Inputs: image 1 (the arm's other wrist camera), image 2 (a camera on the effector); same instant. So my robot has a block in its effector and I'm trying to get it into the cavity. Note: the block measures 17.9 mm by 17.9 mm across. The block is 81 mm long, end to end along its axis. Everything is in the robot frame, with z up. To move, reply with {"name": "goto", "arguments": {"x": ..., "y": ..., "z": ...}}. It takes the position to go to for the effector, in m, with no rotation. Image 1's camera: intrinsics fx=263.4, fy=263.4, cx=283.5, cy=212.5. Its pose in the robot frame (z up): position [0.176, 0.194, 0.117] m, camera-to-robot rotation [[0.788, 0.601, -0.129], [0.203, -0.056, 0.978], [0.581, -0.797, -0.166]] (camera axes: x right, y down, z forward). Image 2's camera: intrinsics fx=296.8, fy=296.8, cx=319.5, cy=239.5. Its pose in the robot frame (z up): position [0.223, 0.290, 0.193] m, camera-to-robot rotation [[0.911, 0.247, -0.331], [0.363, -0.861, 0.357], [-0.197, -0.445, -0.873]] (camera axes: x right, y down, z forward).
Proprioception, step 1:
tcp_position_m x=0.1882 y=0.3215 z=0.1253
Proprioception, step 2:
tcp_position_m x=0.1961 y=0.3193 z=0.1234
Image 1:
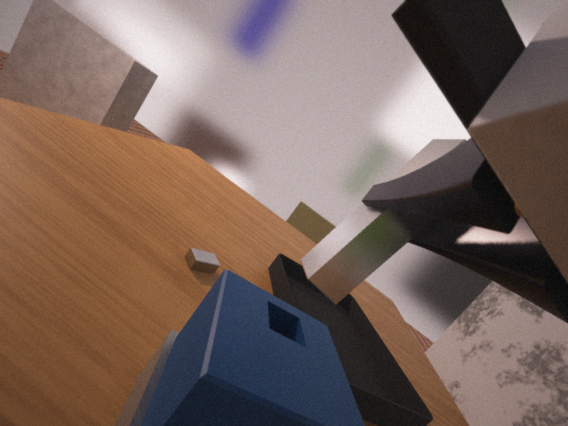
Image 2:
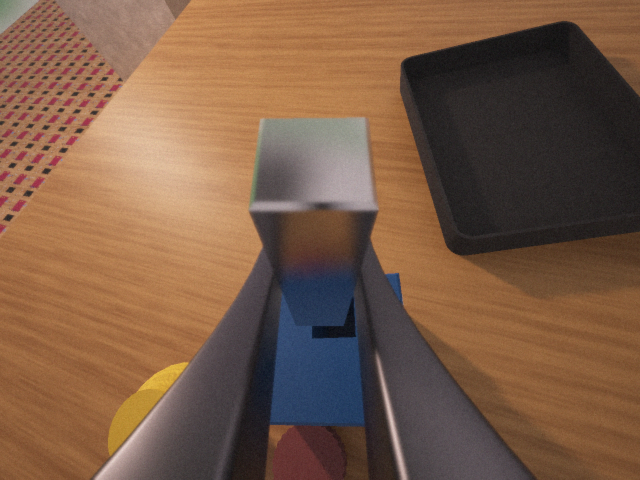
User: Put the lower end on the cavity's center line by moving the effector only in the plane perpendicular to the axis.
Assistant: {"name": "goto", "arguments": {"x": 0.1971, "y": 0.3203, "z": 0.1234}}
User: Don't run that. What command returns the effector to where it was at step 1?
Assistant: {"name": "goto", "arguments": {"x": 0.1882, "y": 0.3215, "z": 0.1253}}
